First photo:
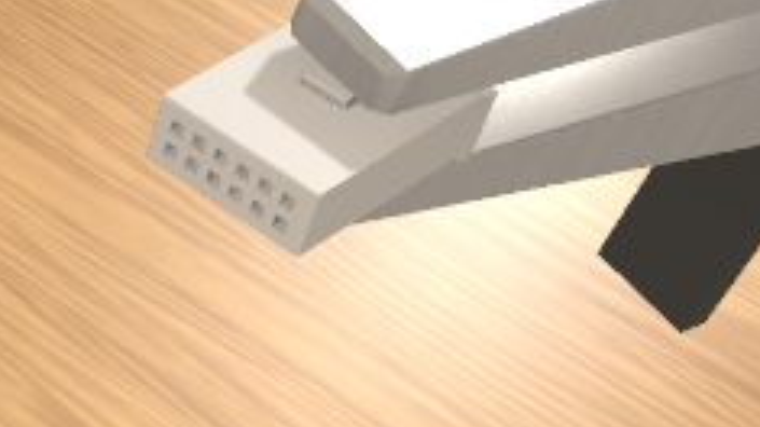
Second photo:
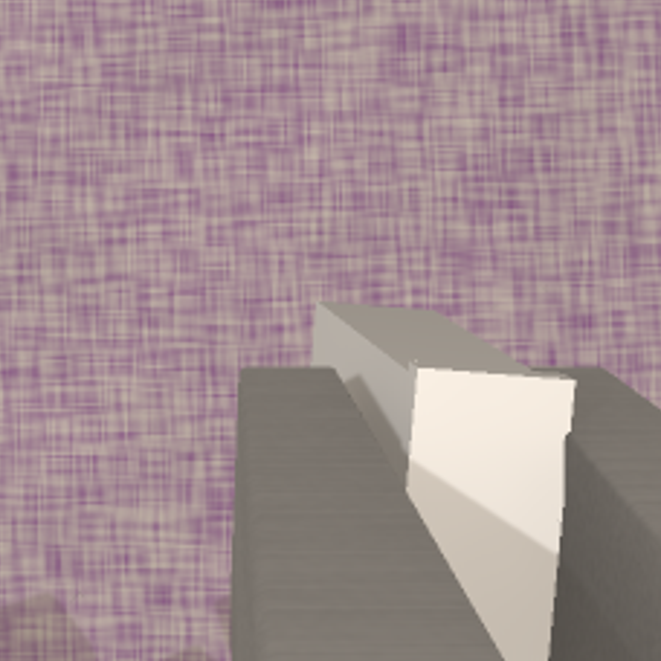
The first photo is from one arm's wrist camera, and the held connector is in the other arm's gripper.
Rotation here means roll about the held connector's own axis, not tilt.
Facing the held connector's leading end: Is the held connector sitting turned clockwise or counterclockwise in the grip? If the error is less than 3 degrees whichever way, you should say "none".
Counterclockwise
